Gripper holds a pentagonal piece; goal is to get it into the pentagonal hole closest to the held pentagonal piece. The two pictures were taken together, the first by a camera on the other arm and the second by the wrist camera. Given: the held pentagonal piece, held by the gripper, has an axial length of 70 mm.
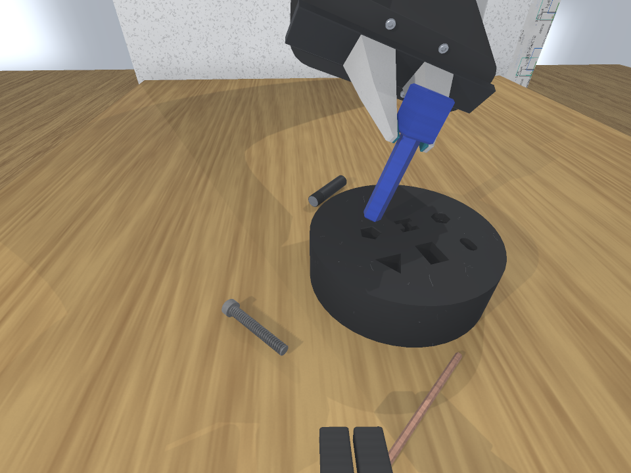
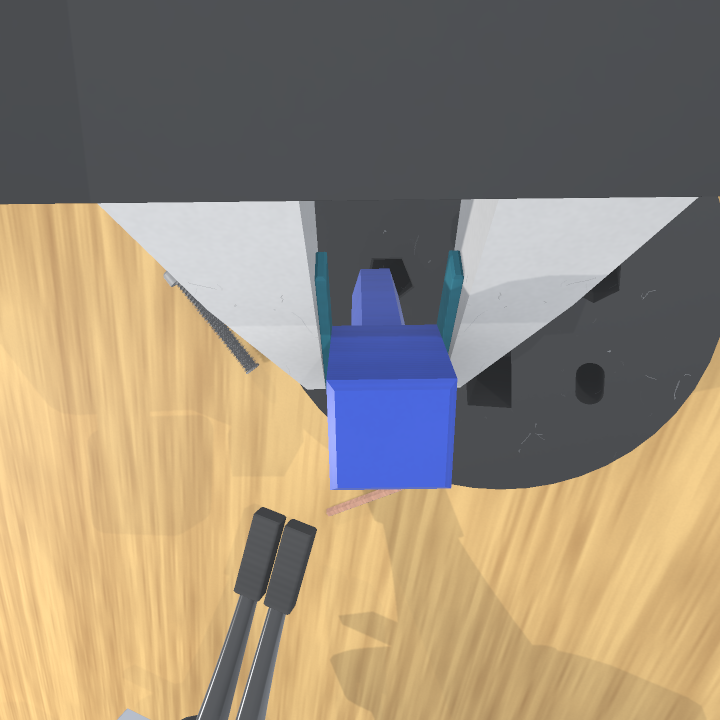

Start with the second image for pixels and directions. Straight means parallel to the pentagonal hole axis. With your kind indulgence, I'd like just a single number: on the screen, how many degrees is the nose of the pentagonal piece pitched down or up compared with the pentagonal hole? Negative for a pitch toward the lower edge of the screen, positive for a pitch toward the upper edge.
-3°
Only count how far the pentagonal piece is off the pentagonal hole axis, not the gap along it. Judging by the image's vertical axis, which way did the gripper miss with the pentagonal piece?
Up
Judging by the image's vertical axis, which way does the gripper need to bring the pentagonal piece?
Down
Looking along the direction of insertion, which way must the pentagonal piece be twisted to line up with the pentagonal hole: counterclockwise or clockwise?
counterclockwise
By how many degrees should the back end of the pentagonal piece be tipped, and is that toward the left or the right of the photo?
20°, toward the left.
